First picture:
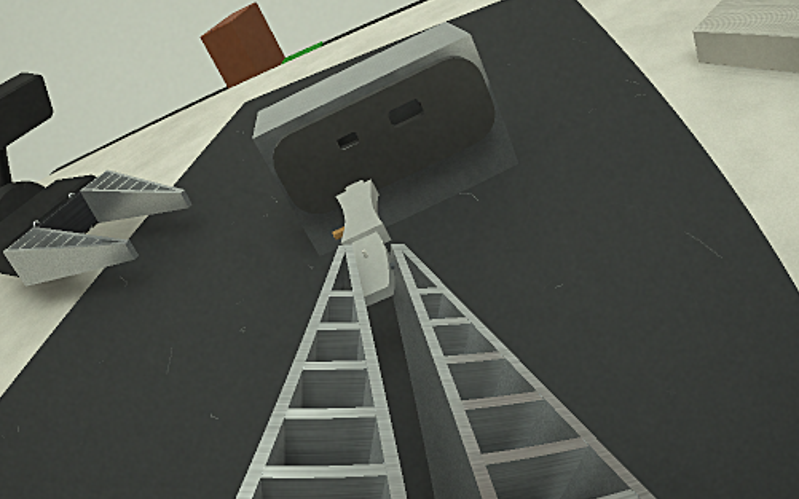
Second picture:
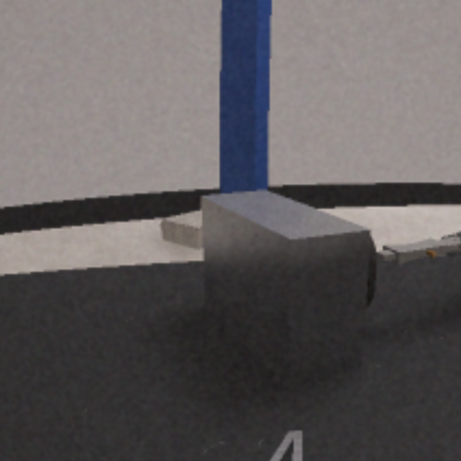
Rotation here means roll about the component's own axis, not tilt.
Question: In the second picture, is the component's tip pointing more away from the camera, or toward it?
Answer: toward
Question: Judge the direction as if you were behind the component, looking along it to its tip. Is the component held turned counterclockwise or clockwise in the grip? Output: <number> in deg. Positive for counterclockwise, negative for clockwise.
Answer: 28
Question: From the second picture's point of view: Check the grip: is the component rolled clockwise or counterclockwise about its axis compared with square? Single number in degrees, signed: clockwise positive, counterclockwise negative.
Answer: 28
